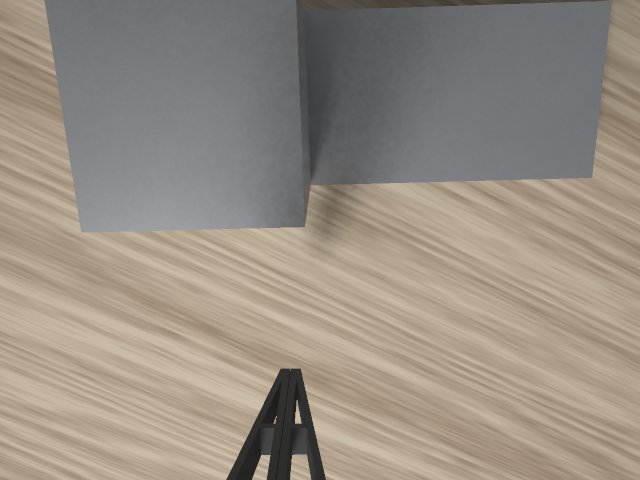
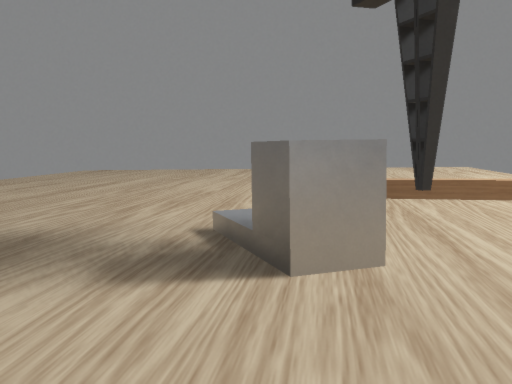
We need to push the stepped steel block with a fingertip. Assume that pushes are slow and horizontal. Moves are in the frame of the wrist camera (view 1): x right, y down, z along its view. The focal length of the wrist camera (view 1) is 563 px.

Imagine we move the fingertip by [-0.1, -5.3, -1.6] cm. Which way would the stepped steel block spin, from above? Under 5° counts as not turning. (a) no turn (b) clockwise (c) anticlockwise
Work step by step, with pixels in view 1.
The push goes from [290, 377] to [284, 161].
In view 1, it goes mostly up.
The center of mass is at [279, 104].
The push's line passes through the center of mass.
Pushing up, through the center of mass, slides it with almost no turn.
Answer: a

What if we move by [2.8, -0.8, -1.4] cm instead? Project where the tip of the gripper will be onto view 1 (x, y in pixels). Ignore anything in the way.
[410, 359]

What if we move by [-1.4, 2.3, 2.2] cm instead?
[247, 436]

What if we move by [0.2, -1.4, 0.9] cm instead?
[301, 319]

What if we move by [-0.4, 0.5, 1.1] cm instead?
[277, 387]

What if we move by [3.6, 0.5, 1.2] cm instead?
[421, 385]

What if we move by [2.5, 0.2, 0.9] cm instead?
[384, 377]
